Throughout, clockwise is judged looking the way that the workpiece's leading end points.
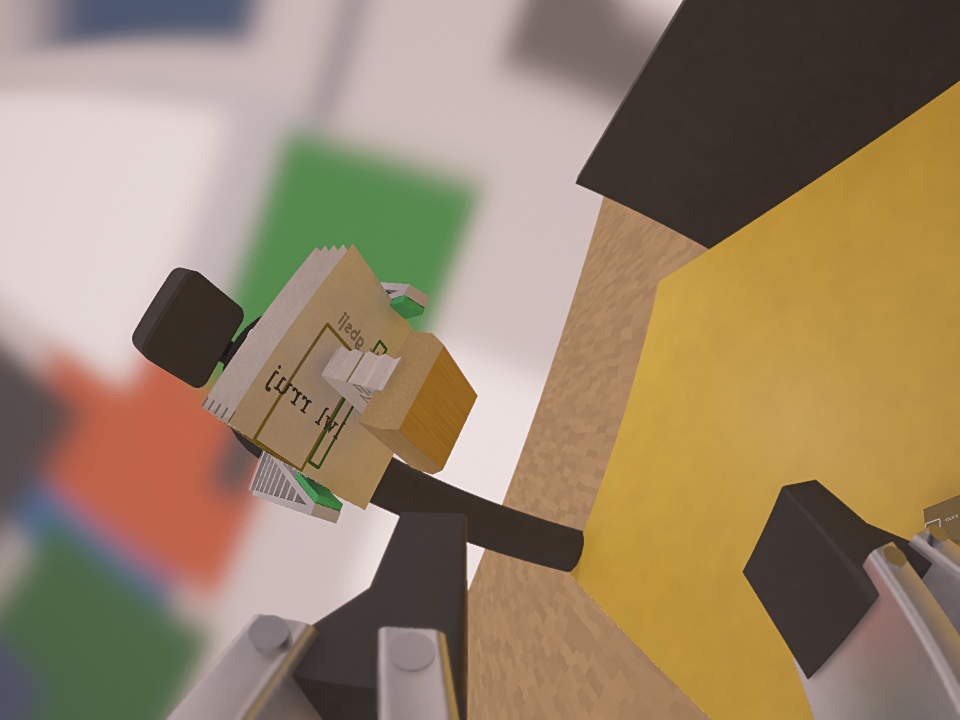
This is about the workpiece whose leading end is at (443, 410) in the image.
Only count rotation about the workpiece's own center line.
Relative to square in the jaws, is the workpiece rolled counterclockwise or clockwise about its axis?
Counterclockwise

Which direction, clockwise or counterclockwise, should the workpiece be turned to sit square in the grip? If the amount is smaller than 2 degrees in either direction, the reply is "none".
Clockwise
